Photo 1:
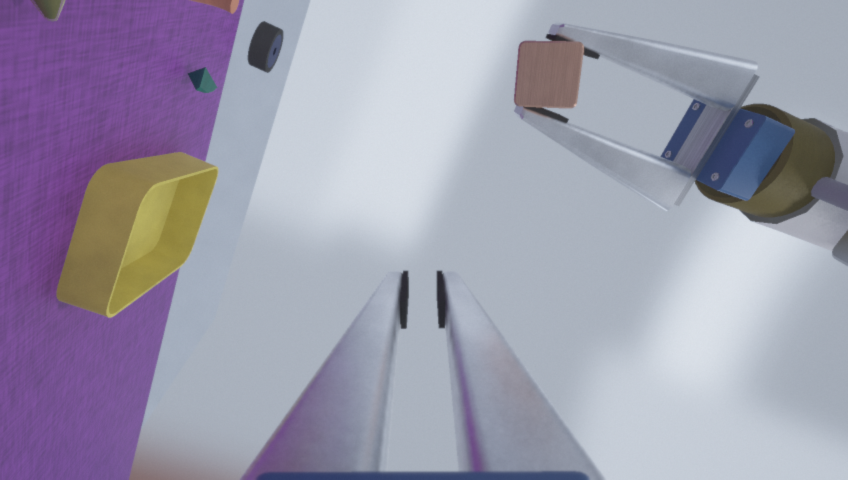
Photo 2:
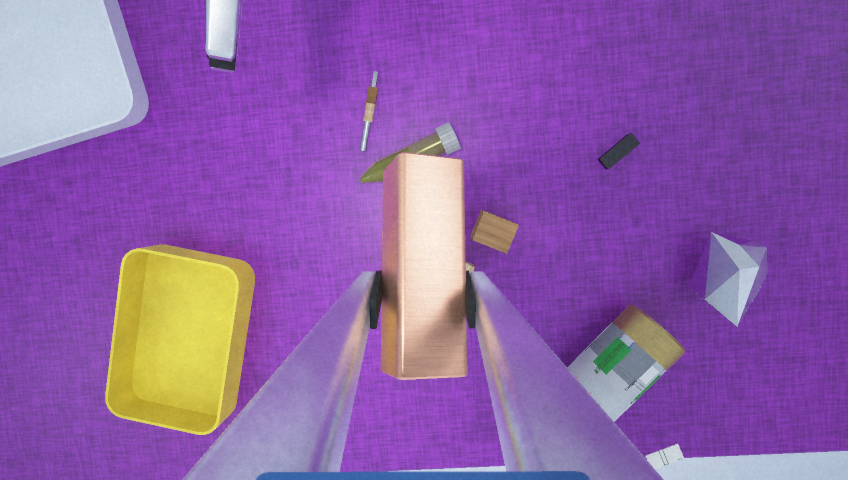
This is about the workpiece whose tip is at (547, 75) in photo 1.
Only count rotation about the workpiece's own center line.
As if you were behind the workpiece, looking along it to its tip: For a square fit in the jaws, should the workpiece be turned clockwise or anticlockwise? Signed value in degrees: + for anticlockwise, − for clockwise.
19
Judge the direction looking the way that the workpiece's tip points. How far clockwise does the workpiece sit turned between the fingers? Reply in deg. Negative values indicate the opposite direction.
19
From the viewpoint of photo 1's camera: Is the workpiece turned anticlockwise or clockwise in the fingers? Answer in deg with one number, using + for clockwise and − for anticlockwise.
-19
